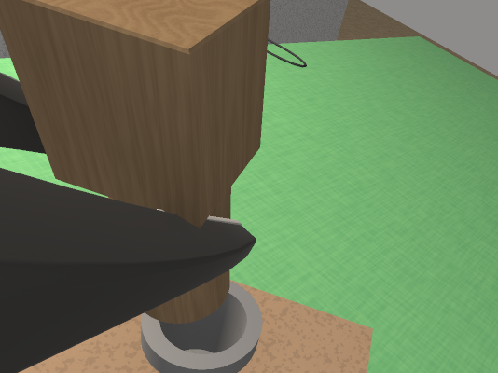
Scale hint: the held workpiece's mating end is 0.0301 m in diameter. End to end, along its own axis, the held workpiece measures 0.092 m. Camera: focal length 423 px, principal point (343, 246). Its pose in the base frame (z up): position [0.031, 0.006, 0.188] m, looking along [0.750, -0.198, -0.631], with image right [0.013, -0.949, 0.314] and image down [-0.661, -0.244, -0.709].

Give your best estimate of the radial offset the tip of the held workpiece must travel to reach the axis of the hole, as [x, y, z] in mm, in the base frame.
[0.4, -8.4, 0.0]

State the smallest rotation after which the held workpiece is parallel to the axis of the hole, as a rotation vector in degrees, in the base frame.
[7, 6, 0]

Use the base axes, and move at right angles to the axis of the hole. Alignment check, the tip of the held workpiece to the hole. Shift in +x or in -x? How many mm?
0 mm

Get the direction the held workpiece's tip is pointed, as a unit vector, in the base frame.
[0.10, -0.11, -0.99]

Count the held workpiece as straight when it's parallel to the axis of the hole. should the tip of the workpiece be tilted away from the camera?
no

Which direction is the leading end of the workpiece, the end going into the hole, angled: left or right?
right

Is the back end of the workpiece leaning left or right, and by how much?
Left, 7°

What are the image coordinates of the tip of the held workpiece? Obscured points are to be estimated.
(183, 288)

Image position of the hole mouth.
(204, 318)

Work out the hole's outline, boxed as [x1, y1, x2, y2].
[159, 286, 246, 354]

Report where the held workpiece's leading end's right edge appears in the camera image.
(223, 289)

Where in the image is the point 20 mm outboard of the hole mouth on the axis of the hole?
(211, 282)

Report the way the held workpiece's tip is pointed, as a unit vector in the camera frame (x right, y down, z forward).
[-0.20, 0.67, 0.72]

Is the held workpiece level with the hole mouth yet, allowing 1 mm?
no

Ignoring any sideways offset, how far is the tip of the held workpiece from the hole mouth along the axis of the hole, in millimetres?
14 mm

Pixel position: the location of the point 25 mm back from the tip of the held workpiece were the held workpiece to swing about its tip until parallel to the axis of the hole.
(190, 234)

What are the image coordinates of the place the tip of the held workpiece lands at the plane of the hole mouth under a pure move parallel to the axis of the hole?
(180, 314)
